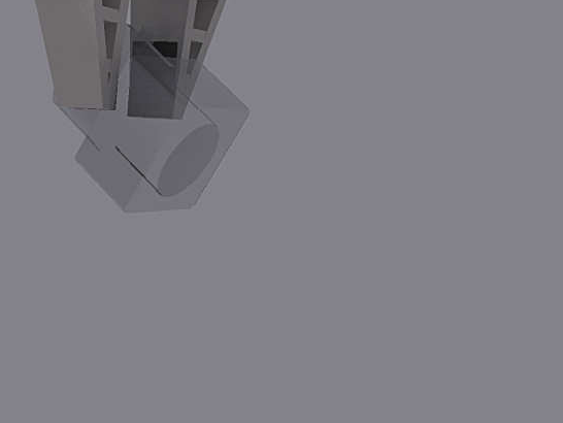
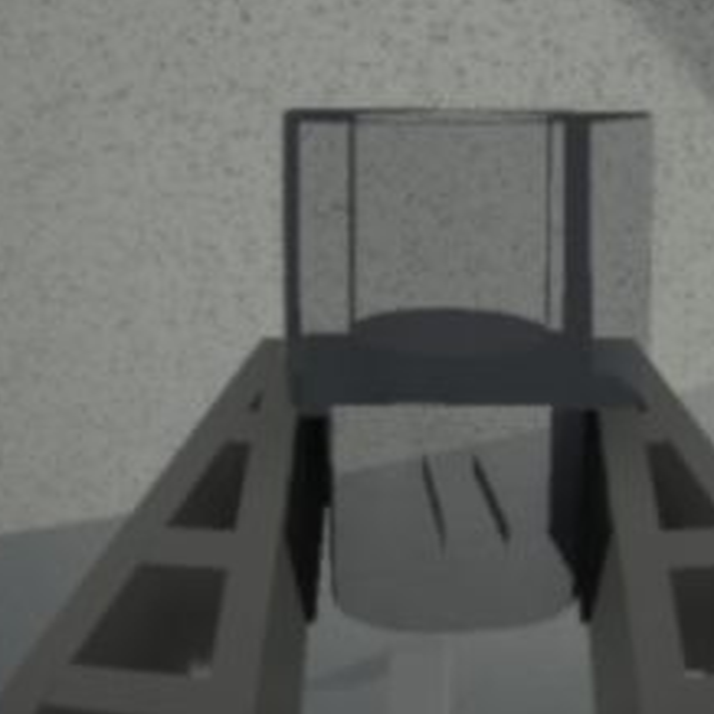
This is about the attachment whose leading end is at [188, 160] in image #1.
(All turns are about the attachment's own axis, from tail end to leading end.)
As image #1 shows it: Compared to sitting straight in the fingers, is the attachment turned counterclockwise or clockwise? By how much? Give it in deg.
6 degrees counterclockwise
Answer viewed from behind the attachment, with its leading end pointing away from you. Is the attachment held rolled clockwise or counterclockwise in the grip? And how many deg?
6 degrees clockwise
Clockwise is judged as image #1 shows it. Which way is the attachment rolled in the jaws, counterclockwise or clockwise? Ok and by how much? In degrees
6 degrees counterclockwise
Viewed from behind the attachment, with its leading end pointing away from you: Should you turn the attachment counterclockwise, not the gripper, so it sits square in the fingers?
yes
